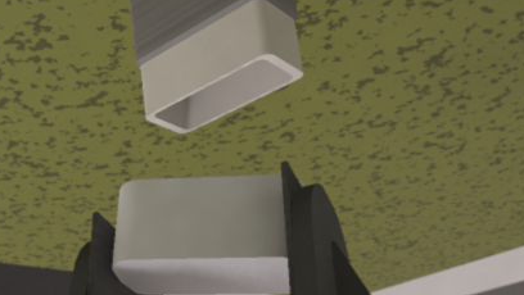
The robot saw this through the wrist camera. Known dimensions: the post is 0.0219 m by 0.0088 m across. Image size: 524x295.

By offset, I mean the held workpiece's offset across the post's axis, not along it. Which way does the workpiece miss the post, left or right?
left

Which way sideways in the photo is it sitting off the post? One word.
left

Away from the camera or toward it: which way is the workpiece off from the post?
away

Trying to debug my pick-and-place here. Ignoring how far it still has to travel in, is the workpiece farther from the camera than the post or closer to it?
Farther

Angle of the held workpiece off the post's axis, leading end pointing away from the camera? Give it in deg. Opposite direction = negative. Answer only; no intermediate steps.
+7.5

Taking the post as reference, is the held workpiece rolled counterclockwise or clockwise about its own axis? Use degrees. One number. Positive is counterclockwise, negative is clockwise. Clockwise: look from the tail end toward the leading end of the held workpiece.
-31.2

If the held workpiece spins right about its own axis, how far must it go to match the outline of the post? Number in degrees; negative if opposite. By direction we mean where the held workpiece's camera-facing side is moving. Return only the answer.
-31.2

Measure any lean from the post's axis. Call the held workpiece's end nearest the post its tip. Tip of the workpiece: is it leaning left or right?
Right.

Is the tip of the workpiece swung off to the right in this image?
Yes.

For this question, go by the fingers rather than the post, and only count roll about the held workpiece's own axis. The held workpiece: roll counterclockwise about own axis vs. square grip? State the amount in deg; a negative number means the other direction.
-14.6

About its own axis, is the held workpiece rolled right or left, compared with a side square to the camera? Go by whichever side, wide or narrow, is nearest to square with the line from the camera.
Left

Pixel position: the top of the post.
[221, 97]

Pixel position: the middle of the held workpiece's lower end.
[213, 198]

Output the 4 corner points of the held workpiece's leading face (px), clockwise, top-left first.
[114, 178], [303, 171], [306, 216], [136, 220]

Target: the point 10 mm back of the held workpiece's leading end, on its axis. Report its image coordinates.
[210, 260]

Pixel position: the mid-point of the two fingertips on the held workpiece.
[215, 225]

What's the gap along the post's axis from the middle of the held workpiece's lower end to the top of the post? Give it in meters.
0.010 m

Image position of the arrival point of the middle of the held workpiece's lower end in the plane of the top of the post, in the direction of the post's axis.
[206, 136]

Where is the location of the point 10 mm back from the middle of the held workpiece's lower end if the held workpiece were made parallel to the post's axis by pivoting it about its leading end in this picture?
[221, 262]
